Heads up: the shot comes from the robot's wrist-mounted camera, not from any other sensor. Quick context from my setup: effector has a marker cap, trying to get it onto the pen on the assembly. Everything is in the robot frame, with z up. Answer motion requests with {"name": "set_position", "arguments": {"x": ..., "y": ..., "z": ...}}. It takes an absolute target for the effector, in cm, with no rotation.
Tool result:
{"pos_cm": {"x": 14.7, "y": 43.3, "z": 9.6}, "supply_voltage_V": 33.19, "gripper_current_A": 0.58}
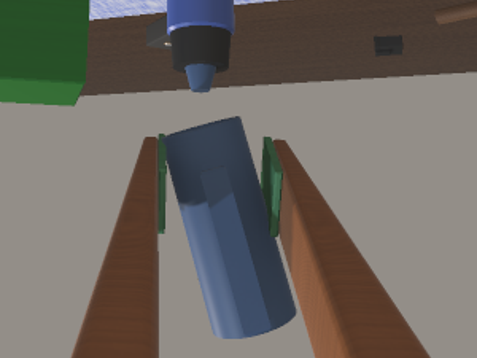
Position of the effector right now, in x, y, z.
{"x": 14.7, "y": 43.3, "z": 9.6}
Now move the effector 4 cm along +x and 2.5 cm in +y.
{"name": "set_position", "arguments": {"x": 18.7, "y": 45.8, "z": 9.6}}
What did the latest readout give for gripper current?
0.58 A
